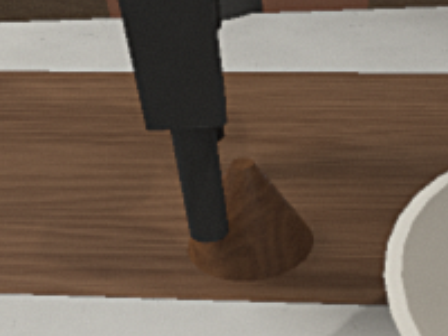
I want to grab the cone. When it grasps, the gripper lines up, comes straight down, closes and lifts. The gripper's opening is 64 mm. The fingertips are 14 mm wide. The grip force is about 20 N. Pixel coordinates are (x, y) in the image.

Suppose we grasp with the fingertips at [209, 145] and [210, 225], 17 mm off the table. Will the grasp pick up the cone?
No.
